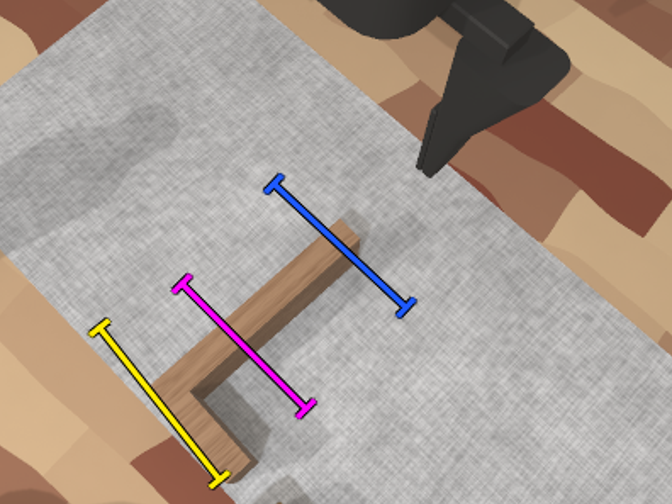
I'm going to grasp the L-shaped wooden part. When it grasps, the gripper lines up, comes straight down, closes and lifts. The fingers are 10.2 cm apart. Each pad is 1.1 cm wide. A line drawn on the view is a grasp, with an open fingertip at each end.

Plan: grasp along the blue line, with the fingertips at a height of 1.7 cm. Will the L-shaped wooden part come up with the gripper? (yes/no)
yes
